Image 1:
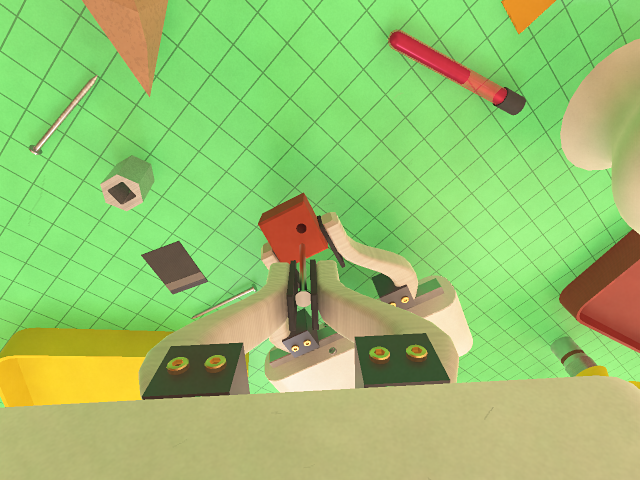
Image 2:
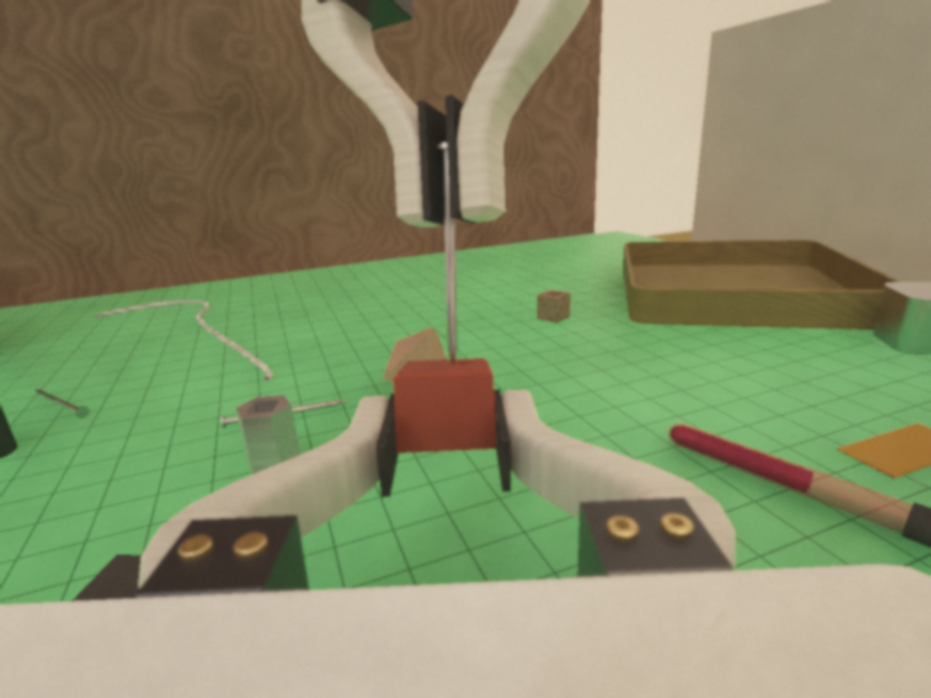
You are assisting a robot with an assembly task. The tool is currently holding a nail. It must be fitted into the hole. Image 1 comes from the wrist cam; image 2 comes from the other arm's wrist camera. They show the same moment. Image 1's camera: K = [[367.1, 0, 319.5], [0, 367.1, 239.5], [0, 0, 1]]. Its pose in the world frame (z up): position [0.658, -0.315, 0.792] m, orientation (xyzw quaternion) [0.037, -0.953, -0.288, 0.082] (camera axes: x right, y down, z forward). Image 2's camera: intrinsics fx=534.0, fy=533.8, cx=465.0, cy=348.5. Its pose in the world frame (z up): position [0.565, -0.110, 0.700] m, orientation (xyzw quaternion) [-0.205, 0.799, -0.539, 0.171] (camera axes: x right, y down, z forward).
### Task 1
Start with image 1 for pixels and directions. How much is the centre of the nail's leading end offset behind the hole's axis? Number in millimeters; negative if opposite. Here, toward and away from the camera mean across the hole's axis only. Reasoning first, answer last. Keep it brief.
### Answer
Image 1: tip at (302, 243), hole at (301, 228)
Image 2: tip at (453, 365), hole at (464, 362)
Let g be the gap along the axis, d the offset away from image 1's camera, and s the offset to the right in image 1
s ≈ 0.8 mm
In image 1 it looks 7.0 mm out along the axis: 0.31 g + 0.95 d - 0.01 s = 7.0
In image 2 it looks -0.7 mm out along the axis: 0.99 g - 0.11 d - 0.06 s = -0.7
Solving: g = 0.2 mm, d = 7.3 mm
So: 7.3
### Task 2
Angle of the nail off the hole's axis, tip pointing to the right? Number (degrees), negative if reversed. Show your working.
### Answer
Tip at (302, 243)
50 mm back along its center line: (303, 292)
If it were straight, that would be at (300, 292)
The difference has a component of 3.3 px to the right
At about 2.82 px/mm, that's 3.3 / 2.82 = 1.2 mm
Its rear end leans asin(1.2 / 50) = 1° that way, so its tip points to the left
So: -1
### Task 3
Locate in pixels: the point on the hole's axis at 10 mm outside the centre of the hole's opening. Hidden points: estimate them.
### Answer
(301, 235)
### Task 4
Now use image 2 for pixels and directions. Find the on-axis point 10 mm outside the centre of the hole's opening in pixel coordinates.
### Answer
(462, 326)
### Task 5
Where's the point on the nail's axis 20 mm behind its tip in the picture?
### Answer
(451, 288)
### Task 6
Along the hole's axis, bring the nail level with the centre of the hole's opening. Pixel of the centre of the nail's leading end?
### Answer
(453, 366)
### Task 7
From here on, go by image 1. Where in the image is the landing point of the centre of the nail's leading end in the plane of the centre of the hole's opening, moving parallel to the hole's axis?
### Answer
(302, 243)
